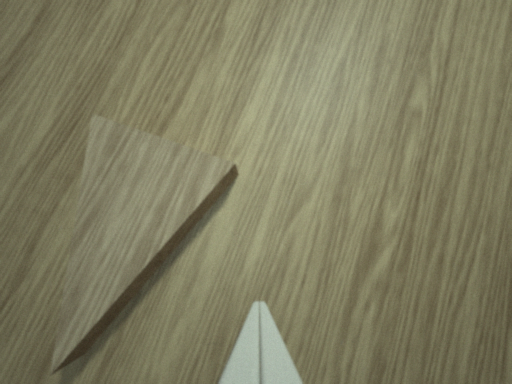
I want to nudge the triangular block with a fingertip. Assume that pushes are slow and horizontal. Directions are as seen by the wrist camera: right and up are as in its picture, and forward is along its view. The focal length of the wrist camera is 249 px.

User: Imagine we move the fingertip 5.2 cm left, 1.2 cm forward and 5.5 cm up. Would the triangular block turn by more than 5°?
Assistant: Yes.
